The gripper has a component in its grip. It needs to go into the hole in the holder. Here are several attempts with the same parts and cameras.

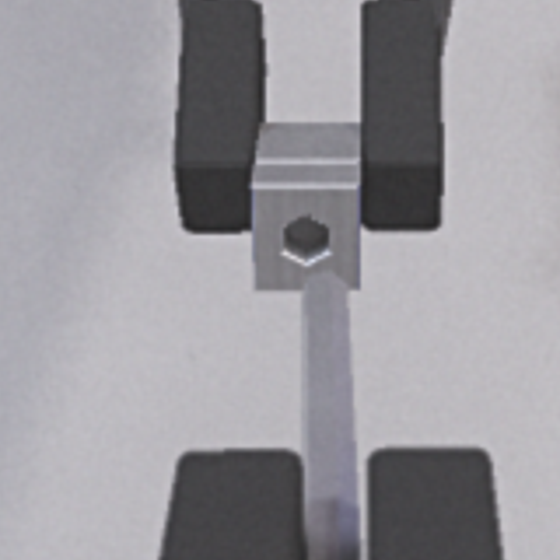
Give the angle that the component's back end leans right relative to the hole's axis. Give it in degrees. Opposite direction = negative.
1.7
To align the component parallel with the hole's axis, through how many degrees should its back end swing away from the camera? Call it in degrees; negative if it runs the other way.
0.0
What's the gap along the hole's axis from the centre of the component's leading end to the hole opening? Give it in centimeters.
1.9 cm

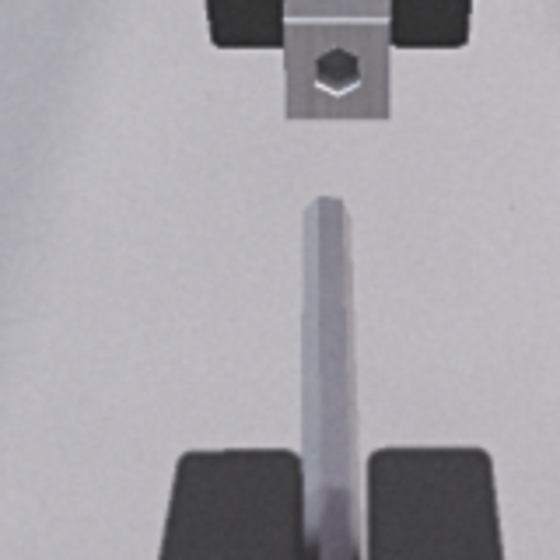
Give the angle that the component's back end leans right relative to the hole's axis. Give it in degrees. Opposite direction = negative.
1.4
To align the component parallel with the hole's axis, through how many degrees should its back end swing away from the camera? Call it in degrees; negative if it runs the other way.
0.0
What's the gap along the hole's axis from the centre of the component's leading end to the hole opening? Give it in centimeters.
2.9 cm

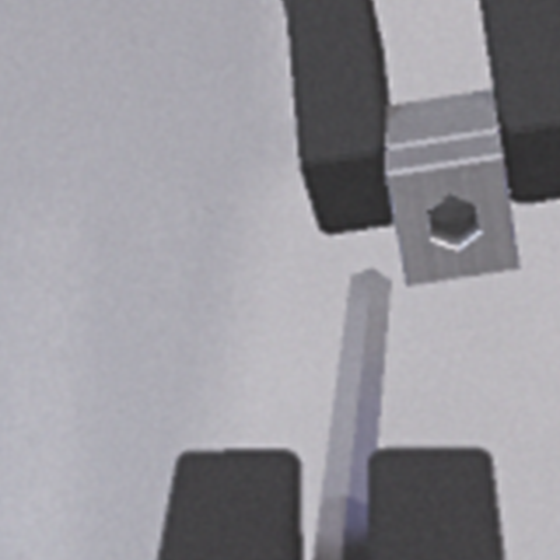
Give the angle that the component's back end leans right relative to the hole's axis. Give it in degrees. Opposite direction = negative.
-1.8
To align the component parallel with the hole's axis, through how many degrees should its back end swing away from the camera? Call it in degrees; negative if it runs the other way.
-0.2
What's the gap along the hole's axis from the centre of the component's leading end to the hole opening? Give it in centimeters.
0.2 cm

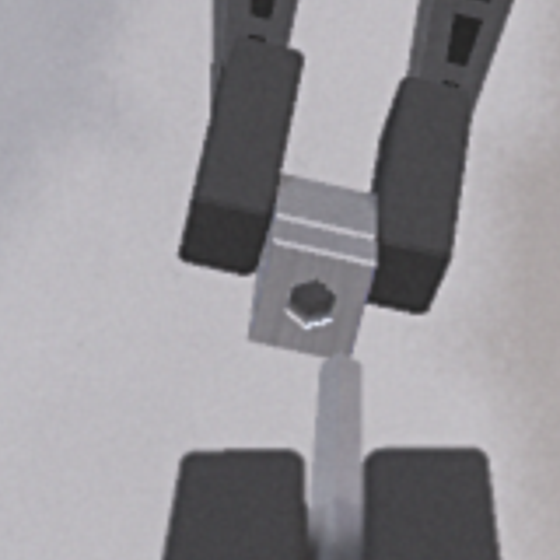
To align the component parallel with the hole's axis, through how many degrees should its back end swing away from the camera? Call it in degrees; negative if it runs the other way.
10.1
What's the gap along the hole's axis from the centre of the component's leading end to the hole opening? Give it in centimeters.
2.0 cm

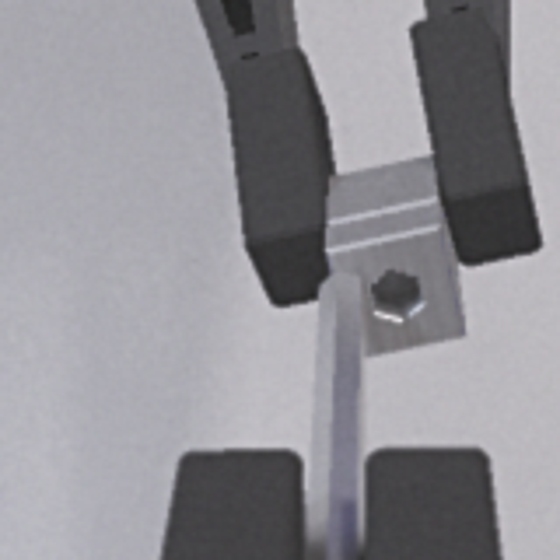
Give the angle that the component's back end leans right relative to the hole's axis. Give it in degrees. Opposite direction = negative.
0.0
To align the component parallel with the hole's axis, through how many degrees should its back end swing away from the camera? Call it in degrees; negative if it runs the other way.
0.0
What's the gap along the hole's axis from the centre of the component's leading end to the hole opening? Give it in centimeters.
0.0 cm

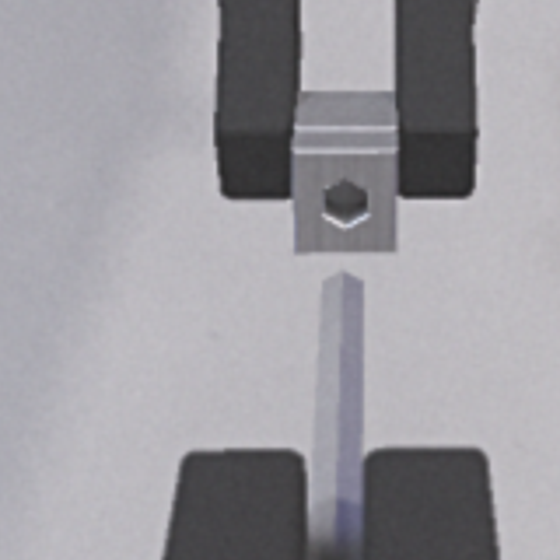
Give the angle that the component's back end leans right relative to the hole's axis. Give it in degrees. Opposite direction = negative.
0.0
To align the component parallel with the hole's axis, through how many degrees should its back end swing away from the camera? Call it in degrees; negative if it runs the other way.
0.0
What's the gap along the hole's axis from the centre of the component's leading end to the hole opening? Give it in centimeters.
2.6 cm

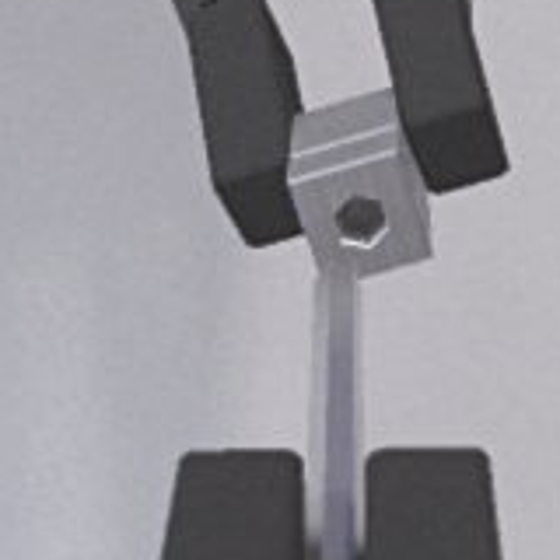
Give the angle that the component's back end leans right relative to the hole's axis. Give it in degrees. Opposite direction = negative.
0.4
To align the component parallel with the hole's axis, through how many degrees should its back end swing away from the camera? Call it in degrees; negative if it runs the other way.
-1.0
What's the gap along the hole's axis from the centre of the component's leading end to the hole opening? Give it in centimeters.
0.5 cm

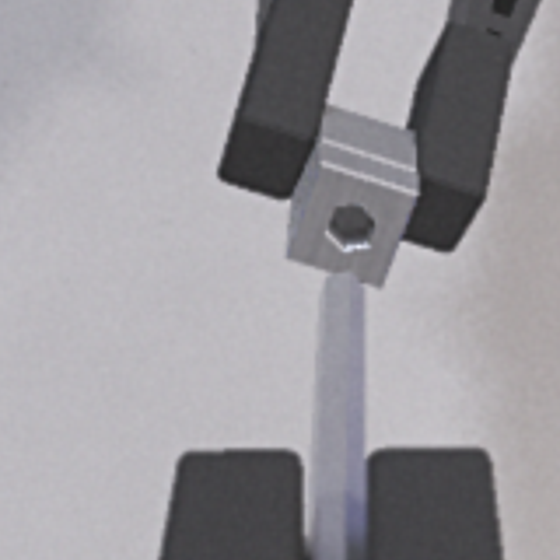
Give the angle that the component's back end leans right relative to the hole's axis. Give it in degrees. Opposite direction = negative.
0.0
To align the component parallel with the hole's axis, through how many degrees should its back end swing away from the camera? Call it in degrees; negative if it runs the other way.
0.0
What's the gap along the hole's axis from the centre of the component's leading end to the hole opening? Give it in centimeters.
2.7 cm
